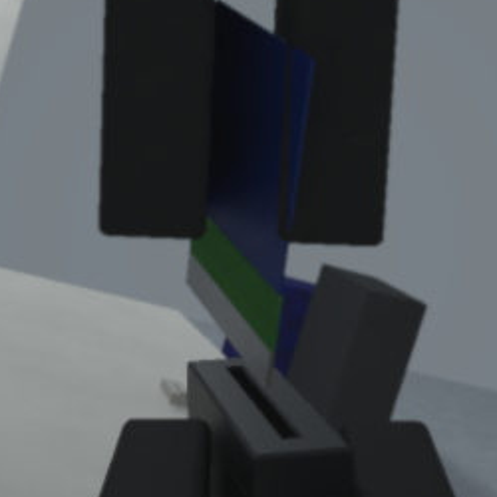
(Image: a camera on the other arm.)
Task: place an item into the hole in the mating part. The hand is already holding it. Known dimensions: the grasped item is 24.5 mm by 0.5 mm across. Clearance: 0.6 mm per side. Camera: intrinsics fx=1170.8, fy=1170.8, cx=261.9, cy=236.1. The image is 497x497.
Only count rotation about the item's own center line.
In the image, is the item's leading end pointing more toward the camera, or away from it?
Away
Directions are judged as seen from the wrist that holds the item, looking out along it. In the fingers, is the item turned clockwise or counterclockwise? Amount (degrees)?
Counterclockwise, 20°
